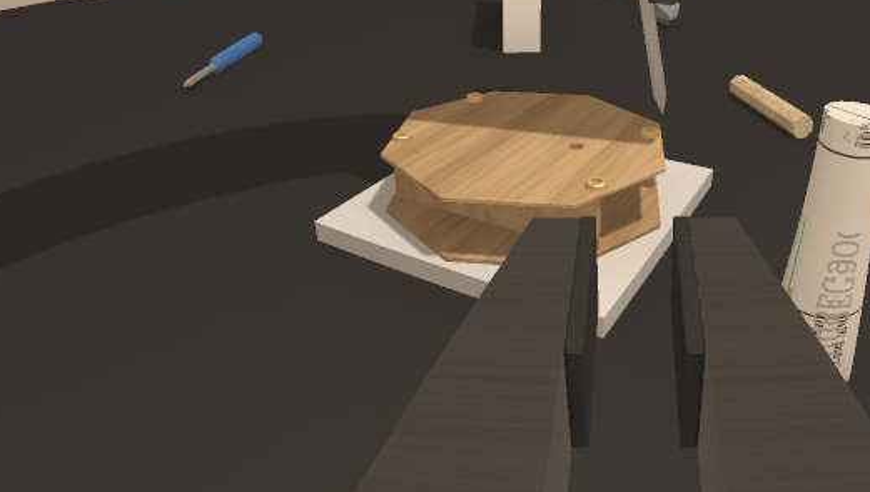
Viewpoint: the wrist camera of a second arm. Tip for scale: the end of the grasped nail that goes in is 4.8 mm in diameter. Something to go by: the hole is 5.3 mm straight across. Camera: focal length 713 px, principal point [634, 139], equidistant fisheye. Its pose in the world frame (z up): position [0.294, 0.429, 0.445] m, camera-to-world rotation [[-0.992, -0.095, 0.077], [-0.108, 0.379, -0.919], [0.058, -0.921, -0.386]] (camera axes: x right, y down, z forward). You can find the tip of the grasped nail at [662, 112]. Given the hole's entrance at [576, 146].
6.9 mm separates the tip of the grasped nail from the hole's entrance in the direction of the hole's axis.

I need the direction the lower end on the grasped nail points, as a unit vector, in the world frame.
[-0.20, -0.01, -0.98]

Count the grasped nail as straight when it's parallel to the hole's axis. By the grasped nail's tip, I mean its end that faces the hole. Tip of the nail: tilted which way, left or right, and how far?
12° to the right

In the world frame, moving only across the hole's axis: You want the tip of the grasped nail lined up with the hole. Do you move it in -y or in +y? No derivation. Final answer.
+y

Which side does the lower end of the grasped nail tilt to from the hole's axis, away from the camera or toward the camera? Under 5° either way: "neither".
neither

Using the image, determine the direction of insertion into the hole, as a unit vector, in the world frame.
[0.00, 0.00, -1.00]

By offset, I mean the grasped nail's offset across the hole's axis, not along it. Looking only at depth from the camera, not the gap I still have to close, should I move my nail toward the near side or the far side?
Toward the near side.

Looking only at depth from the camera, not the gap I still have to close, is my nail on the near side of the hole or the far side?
It's on the far side.

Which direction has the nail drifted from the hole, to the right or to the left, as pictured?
It has drifted to the right.

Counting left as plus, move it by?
30.1 mm

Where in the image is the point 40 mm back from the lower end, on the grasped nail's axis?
[647, 7]

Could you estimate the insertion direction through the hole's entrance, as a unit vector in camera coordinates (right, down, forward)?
[-0.06, 0.92, 0.39]

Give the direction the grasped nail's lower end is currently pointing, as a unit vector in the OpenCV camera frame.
[0.15, 0.92, 0.37]

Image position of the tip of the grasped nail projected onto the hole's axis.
[576, 127]

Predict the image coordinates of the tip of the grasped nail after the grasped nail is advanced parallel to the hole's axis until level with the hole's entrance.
[661, 130]
